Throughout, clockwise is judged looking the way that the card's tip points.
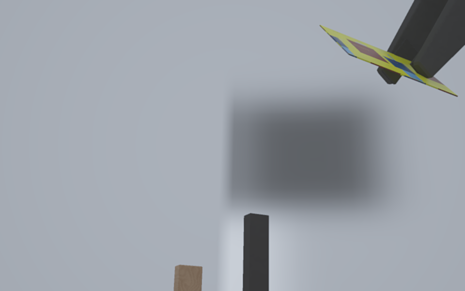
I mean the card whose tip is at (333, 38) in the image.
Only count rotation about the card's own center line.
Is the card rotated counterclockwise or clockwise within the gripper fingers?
Counterclockwise
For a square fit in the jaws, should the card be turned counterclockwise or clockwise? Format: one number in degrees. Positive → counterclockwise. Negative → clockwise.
-32
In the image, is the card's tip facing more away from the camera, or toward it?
Toward
